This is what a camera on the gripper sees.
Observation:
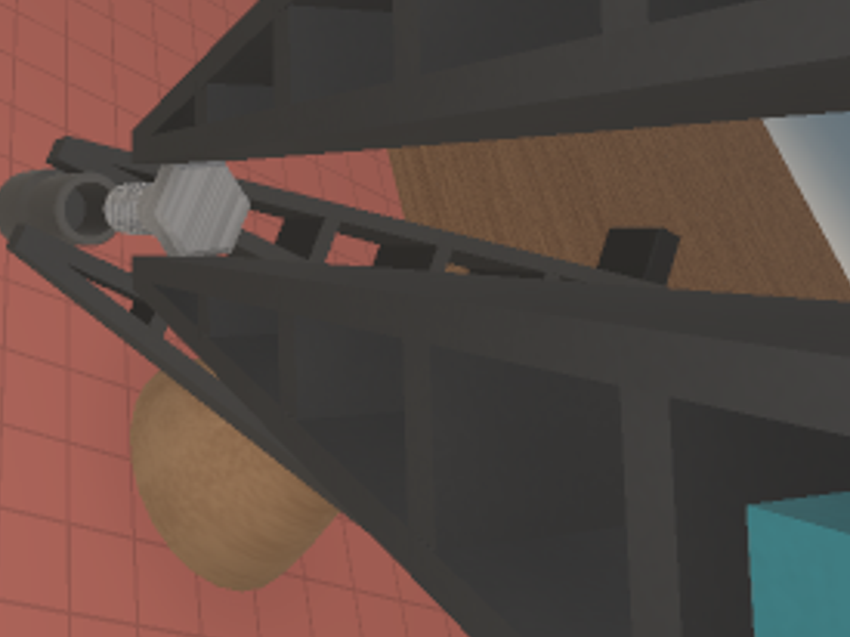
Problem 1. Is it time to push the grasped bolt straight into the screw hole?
Yes. It's lined up and straight, so slide it straight in.
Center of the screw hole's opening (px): (90, 209)
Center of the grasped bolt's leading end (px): (126, 209)
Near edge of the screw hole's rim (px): (64, 209)
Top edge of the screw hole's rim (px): (90, 181)
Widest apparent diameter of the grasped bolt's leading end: 48 px
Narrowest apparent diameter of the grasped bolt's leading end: 45 px
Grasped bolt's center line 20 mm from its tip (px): (175, 208)
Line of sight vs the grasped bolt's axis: 20.3°
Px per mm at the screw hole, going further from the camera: 5.4
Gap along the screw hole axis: 18.0 mm
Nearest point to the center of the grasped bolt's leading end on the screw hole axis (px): (126, 209)
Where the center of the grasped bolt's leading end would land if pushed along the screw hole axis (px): (90, 209)
